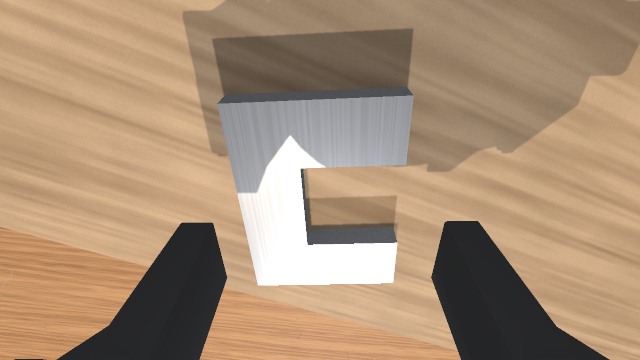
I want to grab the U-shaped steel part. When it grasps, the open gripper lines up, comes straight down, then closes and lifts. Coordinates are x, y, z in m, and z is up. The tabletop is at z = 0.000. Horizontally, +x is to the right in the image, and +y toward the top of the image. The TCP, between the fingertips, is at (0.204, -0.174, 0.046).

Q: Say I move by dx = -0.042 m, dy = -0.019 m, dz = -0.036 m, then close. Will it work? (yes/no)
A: no

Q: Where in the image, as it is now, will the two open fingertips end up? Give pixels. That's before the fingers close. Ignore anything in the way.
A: (156, 223) and (306, 223)
